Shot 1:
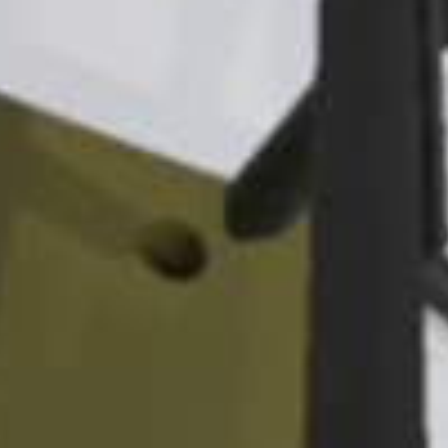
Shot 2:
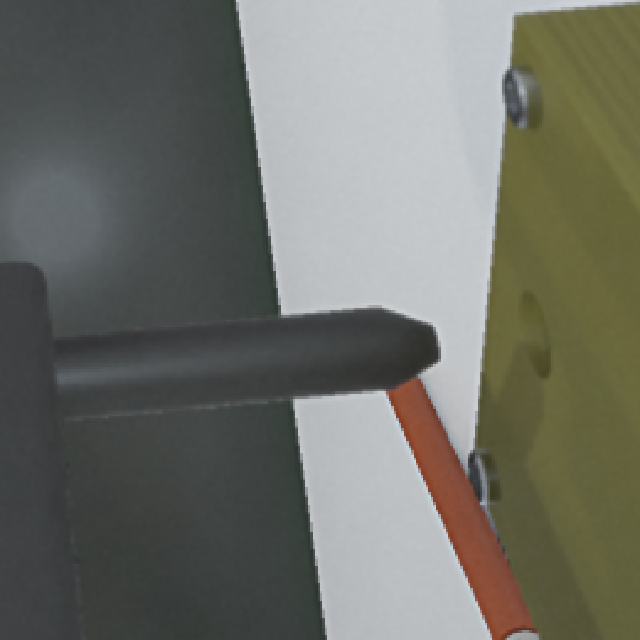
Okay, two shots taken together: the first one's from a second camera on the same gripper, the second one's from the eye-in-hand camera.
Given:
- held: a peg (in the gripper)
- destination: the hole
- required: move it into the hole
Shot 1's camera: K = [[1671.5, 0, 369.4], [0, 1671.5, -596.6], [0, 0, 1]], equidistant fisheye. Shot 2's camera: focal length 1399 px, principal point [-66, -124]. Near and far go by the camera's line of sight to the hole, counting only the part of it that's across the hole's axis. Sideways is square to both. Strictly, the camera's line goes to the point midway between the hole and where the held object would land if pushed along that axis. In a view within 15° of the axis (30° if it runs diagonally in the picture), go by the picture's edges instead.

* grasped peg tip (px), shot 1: [239, 228]
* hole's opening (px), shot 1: [172, 248]
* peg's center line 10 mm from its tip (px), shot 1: [282, 178]
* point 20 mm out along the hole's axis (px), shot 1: [255, 150]
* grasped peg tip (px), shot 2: [434, 343]
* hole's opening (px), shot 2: [535, 334]
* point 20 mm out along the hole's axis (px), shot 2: [326, 352]
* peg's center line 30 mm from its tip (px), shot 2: [117, 373]
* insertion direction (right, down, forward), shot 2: [0.99, -0.11, -0.06]
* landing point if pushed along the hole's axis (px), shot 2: [548, 333]
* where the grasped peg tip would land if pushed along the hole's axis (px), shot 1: [195, 277]
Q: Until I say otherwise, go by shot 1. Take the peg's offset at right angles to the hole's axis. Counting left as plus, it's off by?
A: -4 mm
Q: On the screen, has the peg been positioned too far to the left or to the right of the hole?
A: It has been positioned too far to the right.
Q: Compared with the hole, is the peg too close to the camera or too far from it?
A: Too close
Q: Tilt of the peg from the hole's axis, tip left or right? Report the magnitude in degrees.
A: 0°
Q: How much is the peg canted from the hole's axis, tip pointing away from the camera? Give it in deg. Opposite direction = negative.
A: 1
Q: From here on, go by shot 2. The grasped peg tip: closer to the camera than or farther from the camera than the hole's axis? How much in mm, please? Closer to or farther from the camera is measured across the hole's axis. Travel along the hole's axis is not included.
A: closer, 4 mm
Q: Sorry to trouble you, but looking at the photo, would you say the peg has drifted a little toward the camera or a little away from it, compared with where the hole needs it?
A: toward
